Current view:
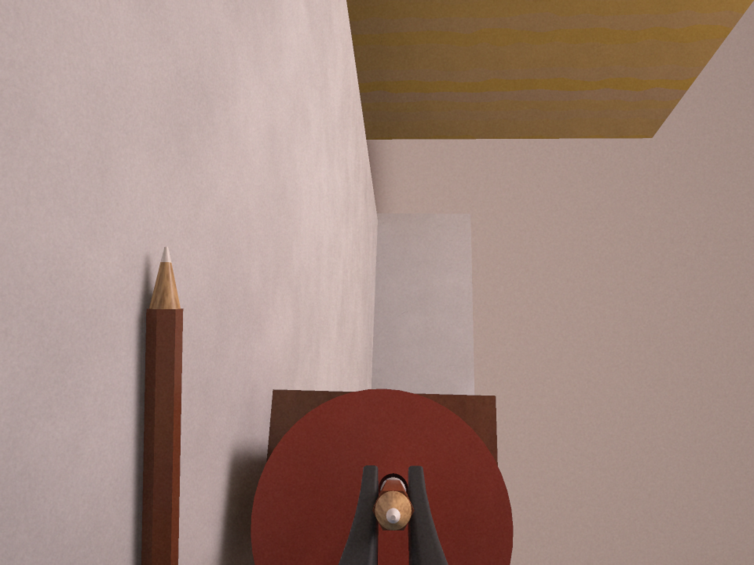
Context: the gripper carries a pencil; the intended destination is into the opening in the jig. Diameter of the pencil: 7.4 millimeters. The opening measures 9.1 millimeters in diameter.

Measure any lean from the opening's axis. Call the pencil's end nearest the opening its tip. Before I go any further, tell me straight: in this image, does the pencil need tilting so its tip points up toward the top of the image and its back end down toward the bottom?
Yes
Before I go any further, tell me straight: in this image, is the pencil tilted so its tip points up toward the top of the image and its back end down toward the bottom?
No
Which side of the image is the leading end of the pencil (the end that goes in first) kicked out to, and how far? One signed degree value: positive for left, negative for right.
2°
